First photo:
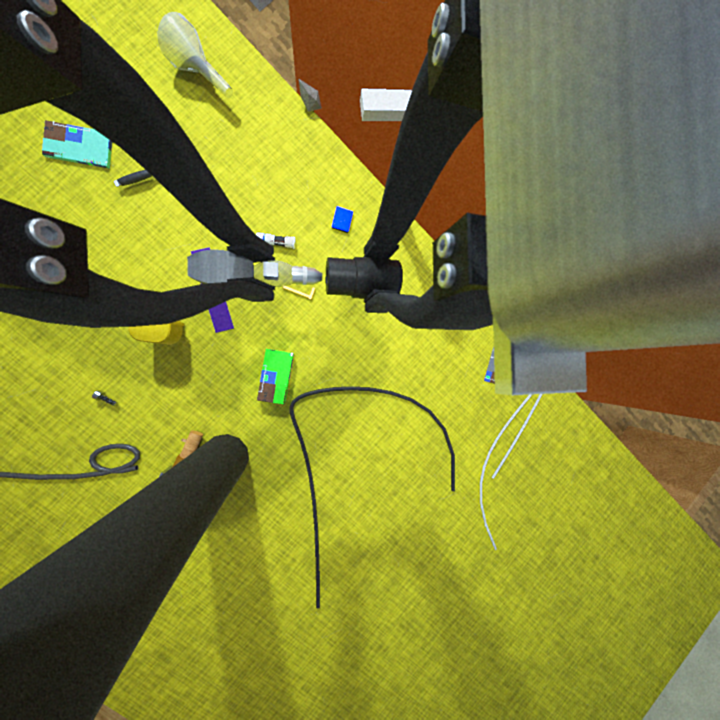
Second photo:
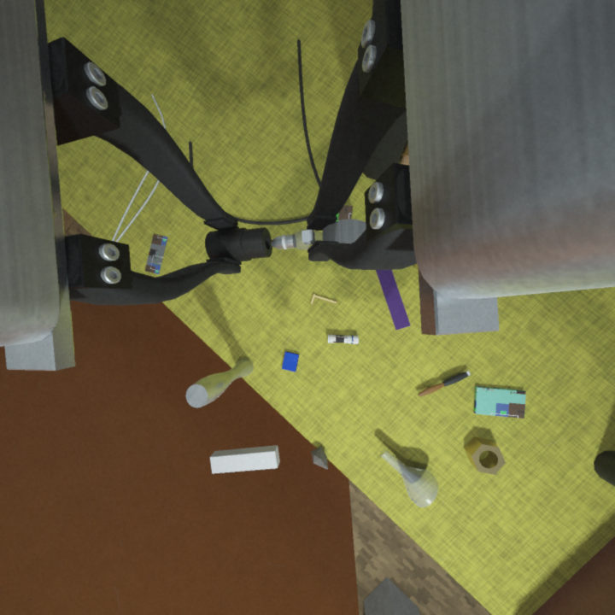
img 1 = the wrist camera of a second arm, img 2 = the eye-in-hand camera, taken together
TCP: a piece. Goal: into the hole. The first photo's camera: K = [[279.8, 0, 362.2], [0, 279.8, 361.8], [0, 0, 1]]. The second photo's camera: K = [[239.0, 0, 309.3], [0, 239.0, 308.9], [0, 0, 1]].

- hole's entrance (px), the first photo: (326, 276)
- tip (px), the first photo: (322, 277)
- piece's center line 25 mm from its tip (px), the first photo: (280, 274)
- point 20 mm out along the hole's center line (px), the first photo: (293, 274)
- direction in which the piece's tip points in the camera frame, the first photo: [0.97, -0.01, 0.26]
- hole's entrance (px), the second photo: (267, 242)
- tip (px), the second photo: (272, 243)
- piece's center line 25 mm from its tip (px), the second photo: (303, 240)
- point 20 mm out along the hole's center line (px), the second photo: (292, 240)
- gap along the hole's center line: 3 mm
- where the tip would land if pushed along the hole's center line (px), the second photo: (269, 243)
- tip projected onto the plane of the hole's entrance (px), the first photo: (326, 277)

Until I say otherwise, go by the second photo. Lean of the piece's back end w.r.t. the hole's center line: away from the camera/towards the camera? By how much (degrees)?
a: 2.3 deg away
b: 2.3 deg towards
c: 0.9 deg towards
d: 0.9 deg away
b

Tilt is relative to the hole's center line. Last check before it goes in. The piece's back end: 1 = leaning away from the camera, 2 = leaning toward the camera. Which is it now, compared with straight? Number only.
2

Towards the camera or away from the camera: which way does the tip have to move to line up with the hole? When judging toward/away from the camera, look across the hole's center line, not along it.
towards

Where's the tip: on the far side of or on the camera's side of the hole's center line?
far side

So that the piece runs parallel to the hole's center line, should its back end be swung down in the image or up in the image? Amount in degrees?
0.8 deg down

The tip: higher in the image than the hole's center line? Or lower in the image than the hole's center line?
lower

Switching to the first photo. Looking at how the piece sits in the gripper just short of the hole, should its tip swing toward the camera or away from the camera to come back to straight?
Its tip should swing 2.3° toward the camera.
